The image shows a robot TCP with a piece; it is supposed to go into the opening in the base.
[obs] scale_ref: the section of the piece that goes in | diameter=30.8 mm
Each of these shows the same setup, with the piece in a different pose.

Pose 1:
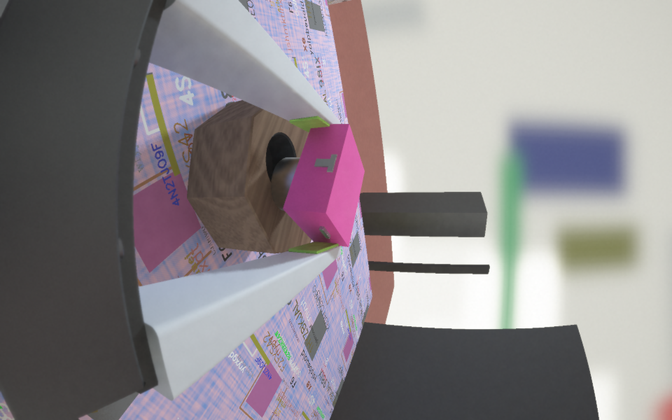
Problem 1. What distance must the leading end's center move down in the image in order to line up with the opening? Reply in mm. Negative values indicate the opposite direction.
-12.9
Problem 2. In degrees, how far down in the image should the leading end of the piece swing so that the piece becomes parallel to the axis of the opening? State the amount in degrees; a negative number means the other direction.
5
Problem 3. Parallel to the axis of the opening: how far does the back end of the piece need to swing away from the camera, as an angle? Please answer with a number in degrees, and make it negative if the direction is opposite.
-1
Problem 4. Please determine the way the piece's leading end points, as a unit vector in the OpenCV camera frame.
[-0.94, -0.08, 0.33]

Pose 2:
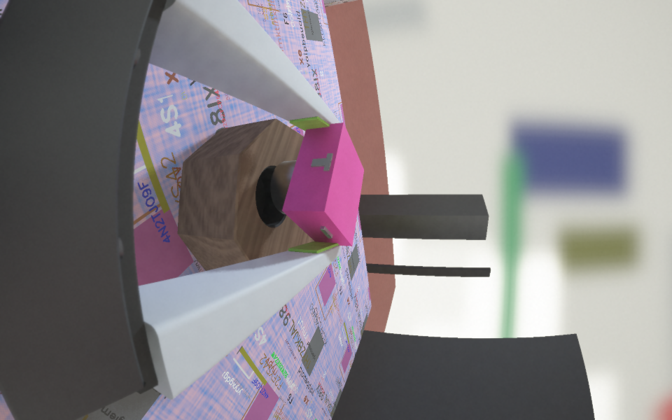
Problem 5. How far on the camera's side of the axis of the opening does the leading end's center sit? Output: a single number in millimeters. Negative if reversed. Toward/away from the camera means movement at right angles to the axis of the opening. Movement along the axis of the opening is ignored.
-7.3
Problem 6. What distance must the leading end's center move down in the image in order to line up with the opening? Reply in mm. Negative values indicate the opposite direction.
4.8
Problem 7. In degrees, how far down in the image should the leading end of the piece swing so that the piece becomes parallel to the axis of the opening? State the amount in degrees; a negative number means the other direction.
0
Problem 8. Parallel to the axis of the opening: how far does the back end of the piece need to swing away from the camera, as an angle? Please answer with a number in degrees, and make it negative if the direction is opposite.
0
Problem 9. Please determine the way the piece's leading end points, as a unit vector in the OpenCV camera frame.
[-0.93, -0.01, 0.37]

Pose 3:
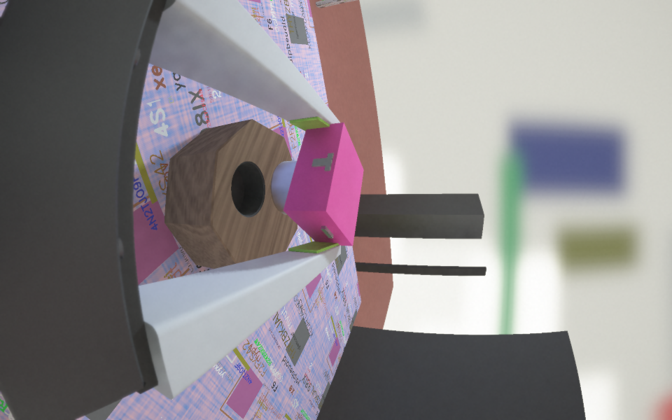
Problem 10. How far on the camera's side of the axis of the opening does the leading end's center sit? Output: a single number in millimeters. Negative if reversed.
0.0
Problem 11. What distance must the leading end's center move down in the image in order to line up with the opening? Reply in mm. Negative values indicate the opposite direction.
0.0
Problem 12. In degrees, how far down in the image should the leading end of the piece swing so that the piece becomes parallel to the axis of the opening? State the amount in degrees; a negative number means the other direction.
0
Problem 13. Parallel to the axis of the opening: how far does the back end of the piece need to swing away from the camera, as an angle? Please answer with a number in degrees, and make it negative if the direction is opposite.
0
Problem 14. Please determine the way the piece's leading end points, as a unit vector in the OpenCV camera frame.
[-0.94, 0.00, 0.35]

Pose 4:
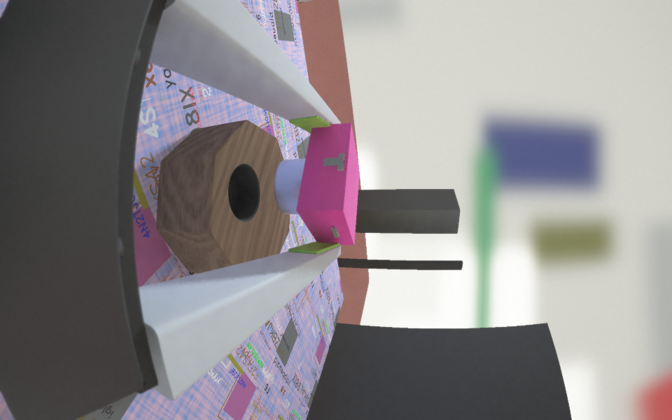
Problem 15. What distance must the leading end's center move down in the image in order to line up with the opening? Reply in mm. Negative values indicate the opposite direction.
2.9
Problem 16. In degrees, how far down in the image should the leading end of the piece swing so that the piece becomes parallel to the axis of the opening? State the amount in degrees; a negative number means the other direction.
1
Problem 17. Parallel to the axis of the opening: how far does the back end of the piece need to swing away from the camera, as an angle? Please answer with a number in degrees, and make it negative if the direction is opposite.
-4
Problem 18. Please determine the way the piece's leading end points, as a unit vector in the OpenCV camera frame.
[-0.98, -0.01, 0.19]

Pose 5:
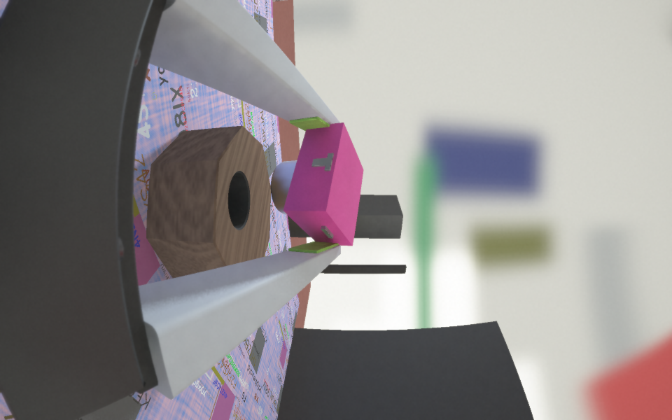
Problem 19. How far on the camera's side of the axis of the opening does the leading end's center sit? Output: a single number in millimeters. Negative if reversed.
-2.3
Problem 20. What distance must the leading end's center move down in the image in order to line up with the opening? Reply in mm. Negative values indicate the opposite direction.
7.3
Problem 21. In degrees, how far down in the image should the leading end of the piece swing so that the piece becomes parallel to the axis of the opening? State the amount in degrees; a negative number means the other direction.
-1
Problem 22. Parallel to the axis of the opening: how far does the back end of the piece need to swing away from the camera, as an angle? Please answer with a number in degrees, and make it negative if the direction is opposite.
18
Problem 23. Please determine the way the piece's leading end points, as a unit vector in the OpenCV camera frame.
[-0.94, 0.00, 0.35]

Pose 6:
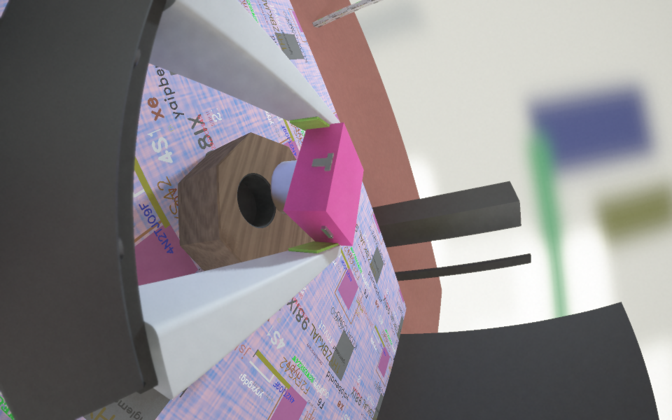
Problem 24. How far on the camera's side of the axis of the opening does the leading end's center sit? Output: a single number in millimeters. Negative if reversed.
-0.7
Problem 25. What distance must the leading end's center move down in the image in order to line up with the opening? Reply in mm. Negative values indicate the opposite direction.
3.0
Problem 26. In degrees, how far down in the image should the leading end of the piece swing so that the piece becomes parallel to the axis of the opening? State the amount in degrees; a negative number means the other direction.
11
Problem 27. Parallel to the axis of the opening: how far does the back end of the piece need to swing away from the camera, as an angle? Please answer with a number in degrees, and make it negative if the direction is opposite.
-5
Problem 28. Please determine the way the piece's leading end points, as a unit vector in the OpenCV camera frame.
[-0.94, 0.00, 0.35]

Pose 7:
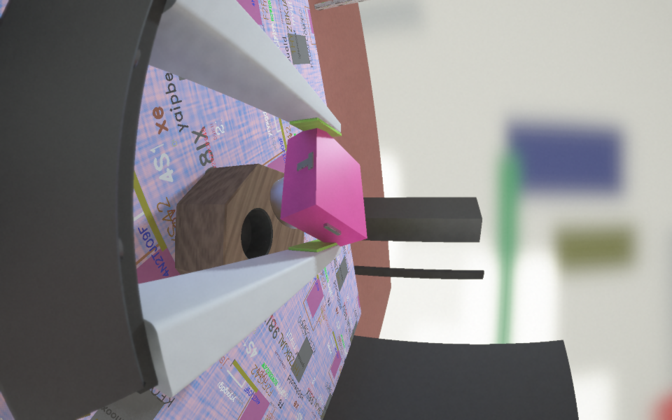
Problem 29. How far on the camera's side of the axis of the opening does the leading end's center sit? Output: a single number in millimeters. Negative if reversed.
2.4
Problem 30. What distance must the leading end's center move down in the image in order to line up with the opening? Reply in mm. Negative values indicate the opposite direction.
19.6
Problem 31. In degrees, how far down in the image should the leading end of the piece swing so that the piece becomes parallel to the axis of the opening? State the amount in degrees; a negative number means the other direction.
-18
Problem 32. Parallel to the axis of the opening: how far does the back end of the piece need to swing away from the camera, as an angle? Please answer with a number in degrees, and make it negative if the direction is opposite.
11
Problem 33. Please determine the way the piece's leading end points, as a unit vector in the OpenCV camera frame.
[-0.82, 0.32, 0.48]

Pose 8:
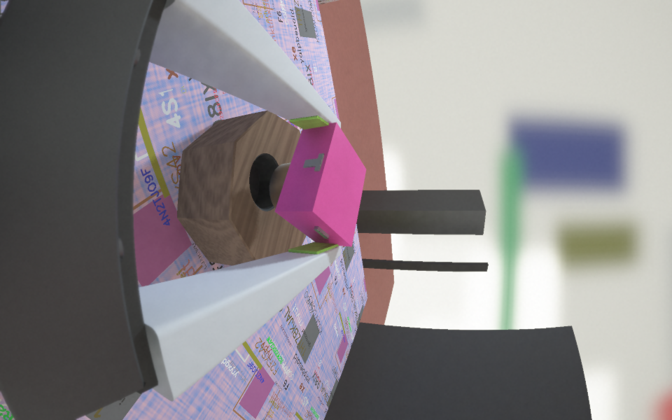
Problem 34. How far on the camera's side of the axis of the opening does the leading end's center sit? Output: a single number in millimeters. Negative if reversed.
-2.3
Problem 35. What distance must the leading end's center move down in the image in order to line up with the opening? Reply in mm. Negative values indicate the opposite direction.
-4.9
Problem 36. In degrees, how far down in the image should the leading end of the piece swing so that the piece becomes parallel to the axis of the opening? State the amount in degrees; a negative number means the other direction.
-2
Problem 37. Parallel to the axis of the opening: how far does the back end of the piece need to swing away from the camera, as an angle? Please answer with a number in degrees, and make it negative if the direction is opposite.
7
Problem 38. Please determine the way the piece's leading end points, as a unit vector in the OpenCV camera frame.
[-0.88, 0.02, 0.47]
